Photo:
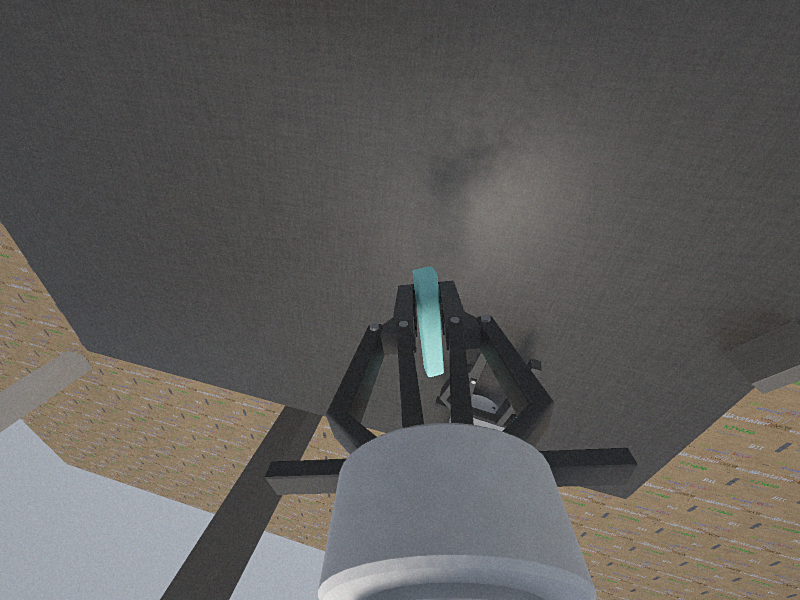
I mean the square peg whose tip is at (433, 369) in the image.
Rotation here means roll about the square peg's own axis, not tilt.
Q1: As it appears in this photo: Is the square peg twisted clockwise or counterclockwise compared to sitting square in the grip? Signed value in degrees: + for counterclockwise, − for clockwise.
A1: +15
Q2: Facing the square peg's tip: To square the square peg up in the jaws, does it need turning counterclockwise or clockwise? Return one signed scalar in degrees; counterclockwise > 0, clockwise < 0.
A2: +15
